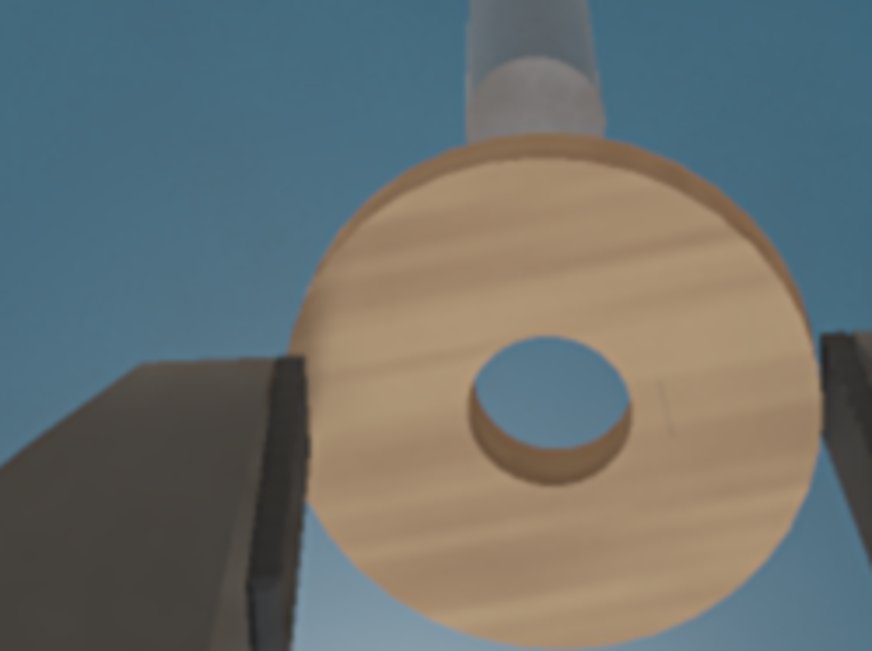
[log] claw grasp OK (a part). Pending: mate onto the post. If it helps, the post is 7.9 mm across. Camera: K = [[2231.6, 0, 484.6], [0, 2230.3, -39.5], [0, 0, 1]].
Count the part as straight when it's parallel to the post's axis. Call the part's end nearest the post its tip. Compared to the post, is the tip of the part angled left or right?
Right.
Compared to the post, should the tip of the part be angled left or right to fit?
Left.
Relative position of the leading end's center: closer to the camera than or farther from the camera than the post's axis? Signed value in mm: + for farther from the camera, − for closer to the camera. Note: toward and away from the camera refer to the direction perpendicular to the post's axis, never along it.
9.4
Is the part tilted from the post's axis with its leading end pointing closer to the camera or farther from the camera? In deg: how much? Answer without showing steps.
0 degrees
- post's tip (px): (535, 124)
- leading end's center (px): (553, 376)
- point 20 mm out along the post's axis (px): (543, 264)
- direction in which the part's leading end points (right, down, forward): [0.08, -0.27, 0.96]
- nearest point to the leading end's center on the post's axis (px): (539, 205)
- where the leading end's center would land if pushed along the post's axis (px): (547, 280)
